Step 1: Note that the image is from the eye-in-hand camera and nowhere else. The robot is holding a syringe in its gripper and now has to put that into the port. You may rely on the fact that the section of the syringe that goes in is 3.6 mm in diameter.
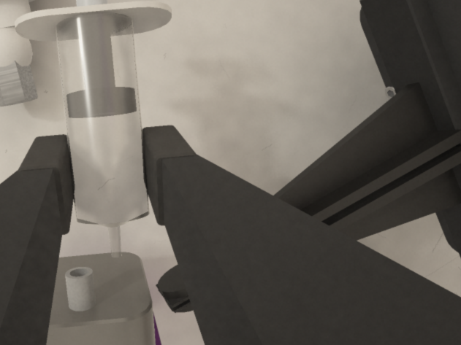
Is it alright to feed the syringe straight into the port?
No. Tilt the syringe's back end 6 deg towards the camera, pivoting on its tip. Move the syringe 11.4 mm left. Then slide it straight in.
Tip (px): [116, 256]
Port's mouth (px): [78, 272]
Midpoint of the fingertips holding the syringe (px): [107, 159]
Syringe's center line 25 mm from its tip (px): [108, 171]
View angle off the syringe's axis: 74 deg
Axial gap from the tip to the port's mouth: 3.6 mm
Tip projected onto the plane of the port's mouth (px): [117, 267]
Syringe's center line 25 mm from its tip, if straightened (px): [109, 172]
